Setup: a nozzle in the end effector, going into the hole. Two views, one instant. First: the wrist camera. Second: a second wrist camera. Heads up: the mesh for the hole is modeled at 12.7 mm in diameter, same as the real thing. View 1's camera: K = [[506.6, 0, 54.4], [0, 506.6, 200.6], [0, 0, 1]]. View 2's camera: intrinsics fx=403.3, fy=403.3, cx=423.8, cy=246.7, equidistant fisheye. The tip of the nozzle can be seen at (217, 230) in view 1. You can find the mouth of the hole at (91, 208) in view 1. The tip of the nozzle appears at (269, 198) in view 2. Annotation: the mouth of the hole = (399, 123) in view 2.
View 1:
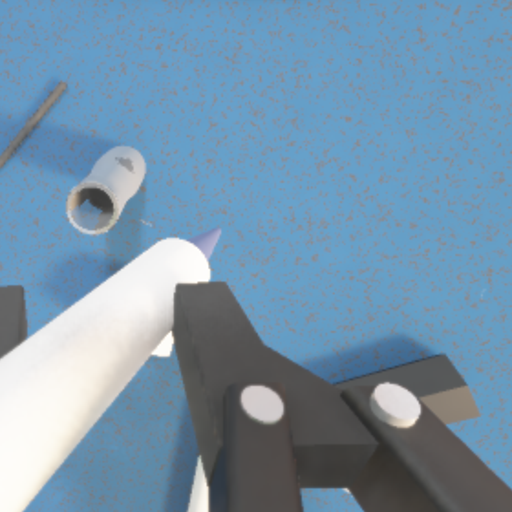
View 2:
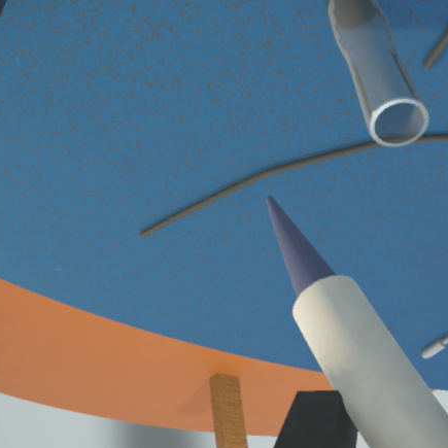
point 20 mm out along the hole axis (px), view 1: (77, 226)
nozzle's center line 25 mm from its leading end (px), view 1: (185, 261)
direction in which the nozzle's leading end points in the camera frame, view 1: [0.53, -0.20, 0.83]
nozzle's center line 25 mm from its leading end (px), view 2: (312, 278)
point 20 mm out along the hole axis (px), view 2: (422, 180)
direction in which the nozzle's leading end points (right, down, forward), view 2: [-0.56, -0.66, 0.50]
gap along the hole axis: 12.4 mm
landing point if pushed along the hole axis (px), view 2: (268, 162)
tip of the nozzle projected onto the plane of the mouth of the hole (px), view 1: (214, 218)

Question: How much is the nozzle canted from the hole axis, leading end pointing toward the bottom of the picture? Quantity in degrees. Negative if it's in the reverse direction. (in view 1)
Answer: -1

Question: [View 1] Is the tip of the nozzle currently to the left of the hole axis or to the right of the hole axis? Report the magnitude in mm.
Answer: 33.5 mm right

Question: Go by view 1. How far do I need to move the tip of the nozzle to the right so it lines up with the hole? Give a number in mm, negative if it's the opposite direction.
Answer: -33.5

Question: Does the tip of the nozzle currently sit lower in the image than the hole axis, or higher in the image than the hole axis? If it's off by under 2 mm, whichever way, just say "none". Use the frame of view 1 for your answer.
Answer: none

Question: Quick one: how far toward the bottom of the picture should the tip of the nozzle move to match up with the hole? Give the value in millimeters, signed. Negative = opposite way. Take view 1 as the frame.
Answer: -0.8

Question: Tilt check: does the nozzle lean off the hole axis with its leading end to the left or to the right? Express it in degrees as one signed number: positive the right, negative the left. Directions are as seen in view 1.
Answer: 18
